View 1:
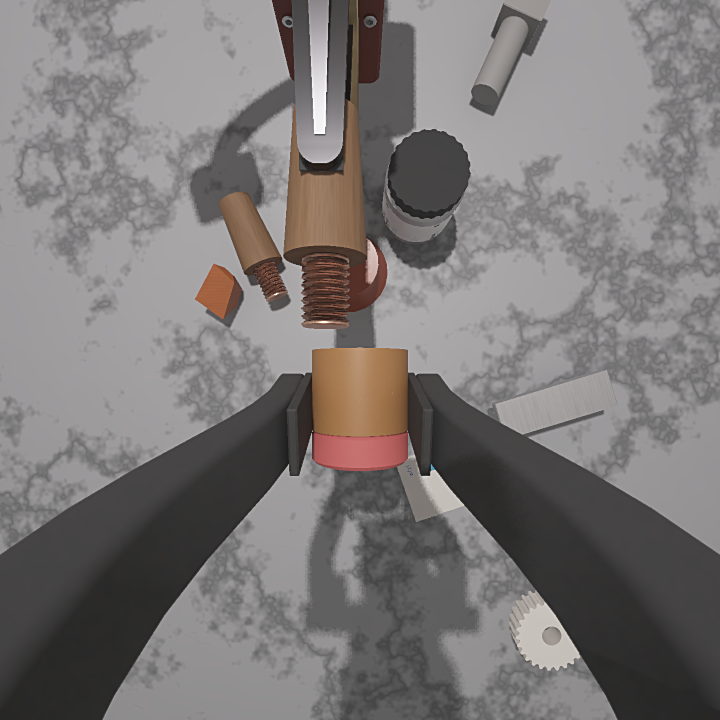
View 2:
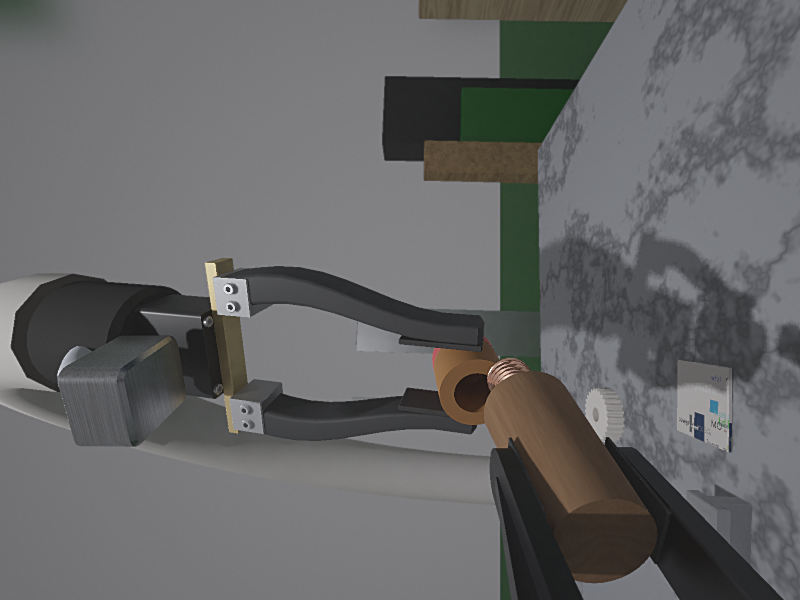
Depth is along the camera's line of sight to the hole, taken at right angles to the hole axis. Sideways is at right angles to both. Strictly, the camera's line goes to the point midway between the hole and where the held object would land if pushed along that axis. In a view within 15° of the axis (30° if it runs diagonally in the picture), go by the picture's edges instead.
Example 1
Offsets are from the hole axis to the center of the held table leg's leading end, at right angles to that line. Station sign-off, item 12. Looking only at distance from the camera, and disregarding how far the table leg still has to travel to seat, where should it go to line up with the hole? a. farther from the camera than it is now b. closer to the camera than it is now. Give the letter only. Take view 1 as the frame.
b
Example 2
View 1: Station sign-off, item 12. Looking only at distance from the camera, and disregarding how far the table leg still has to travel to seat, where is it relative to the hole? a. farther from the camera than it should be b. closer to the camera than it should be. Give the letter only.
a
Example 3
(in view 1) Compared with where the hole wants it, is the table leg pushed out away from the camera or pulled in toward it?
Pushed out
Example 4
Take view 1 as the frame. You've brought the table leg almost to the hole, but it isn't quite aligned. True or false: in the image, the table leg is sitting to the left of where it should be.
True
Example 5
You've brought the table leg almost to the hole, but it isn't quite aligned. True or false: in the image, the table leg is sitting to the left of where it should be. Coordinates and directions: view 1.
True
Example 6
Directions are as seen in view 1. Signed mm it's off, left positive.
10.7 mm
